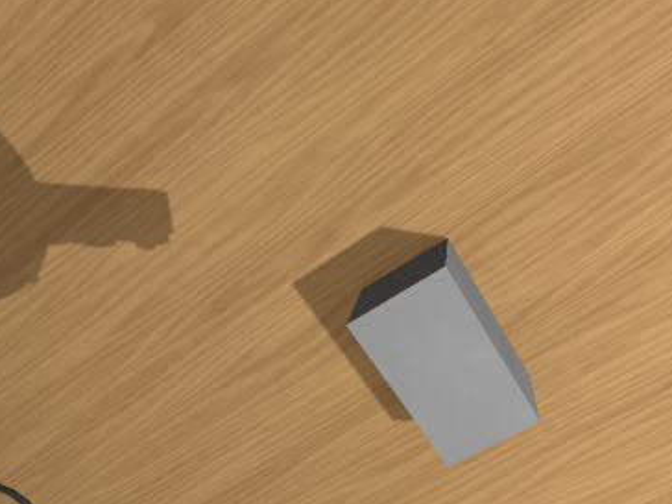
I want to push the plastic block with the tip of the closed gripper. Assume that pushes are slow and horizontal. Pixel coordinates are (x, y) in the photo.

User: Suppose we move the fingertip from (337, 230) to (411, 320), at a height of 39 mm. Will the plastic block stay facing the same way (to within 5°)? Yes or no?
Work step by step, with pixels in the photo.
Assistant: In the photo, it goes mostly down.
The center of mass is at (448, 353). Projected to the push's height, it's at (447, 368).
The push's line passes through the center of mass.
Pushing down, through the center of mass, slides it with almost no turn.
Answer: Yes
